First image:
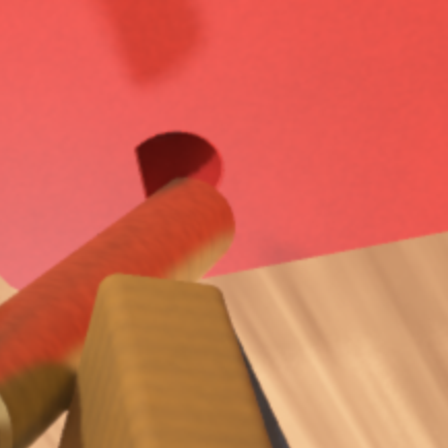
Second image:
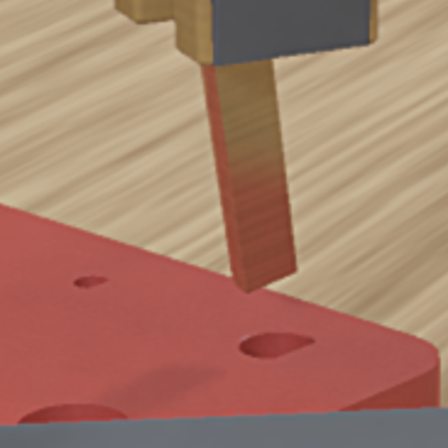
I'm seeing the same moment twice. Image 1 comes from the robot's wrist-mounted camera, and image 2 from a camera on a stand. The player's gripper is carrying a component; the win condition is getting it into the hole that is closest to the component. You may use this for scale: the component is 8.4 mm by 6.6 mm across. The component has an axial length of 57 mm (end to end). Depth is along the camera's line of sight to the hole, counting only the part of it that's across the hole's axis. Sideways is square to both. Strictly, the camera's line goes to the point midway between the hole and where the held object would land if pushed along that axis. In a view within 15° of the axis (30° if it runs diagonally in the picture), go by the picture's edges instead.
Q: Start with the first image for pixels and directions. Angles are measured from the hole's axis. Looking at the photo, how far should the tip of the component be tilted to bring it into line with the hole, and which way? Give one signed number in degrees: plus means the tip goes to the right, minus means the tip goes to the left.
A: -18°
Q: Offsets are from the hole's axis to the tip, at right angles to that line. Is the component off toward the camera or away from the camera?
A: toward the camera
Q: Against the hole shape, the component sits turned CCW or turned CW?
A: CW
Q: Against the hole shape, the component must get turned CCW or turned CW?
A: CCW
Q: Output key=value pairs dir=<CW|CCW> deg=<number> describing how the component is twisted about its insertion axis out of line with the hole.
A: dir=CW deg=22
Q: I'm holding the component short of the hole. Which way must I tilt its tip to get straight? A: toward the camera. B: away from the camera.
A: A
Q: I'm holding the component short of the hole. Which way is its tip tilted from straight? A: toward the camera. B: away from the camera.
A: B
